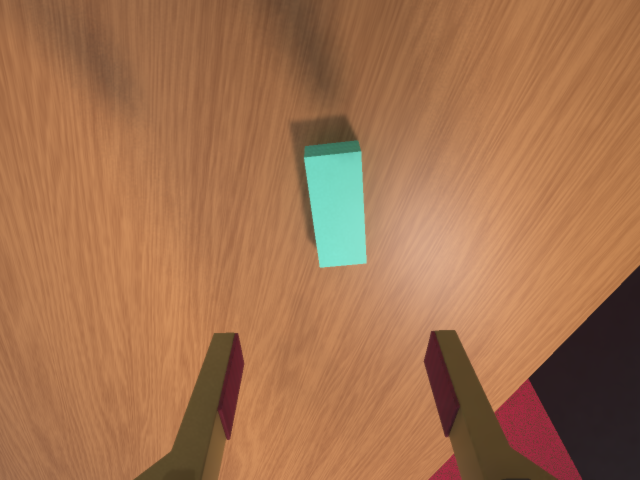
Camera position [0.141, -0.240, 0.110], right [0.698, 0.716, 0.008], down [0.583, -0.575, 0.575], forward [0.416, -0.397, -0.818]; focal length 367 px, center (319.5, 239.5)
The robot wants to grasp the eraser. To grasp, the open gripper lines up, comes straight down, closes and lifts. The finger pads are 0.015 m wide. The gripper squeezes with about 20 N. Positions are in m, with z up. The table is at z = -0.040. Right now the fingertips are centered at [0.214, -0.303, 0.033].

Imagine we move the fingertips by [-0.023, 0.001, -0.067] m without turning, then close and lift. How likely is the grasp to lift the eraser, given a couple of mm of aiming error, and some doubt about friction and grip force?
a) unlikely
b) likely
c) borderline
c
